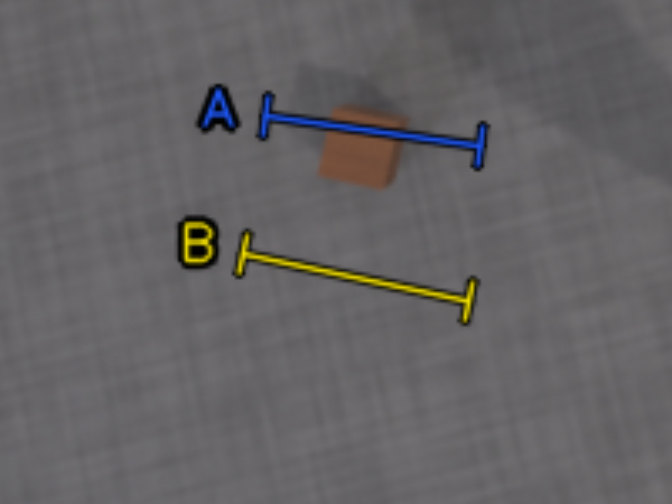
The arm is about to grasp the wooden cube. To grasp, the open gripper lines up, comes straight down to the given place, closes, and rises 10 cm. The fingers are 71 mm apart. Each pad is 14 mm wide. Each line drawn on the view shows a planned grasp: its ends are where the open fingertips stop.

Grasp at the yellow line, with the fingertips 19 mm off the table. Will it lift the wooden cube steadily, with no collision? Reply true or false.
false
